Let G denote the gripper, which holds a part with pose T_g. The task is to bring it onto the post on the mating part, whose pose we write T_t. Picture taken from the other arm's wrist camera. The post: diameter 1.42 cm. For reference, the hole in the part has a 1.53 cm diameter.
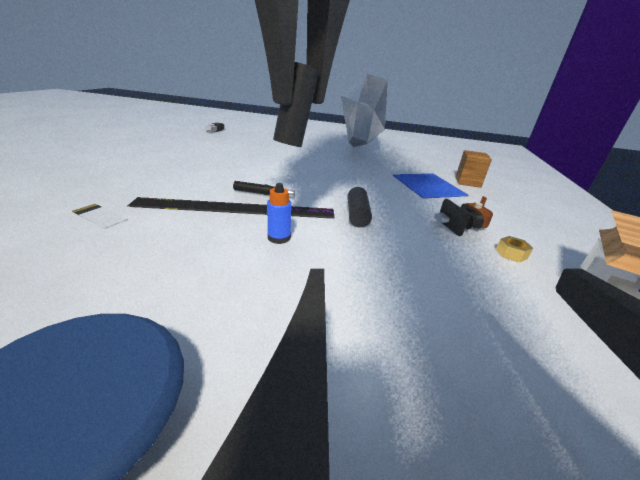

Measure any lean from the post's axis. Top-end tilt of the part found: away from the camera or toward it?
The top end is tilted 10° away from the camera.
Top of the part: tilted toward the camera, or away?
Away
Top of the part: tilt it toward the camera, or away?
Toward
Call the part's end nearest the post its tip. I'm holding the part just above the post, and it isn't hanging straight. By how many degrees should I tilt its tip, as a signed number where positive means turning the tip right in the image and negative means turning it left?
12°
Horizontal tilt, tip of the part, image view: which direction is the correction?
Right
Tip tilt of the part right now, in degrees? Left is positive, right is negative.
+12°
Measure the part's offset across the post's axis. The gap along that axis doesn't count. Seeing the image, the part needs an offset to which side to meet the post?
The left
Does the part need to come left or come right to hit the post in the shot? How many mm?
Left, 4.8 mm
